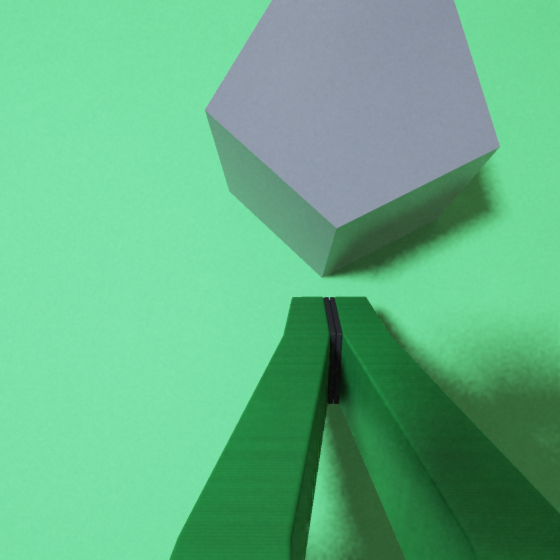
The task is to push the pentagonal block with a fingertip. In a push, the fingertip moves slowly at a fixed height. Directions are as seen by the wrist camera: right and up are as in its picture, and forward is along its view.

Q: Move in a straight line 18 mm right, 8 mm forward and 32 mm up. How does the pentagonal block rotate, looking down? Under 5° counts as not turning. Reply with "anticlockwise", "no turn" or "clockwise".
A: anticlockwise

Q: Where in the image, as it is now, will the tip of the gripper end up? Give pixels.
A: (391, 206)

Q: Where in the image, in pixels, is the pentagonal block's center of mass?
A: (343, 138)

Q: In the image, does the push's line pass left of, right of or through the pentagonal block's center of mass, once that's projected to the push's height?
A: Right of it
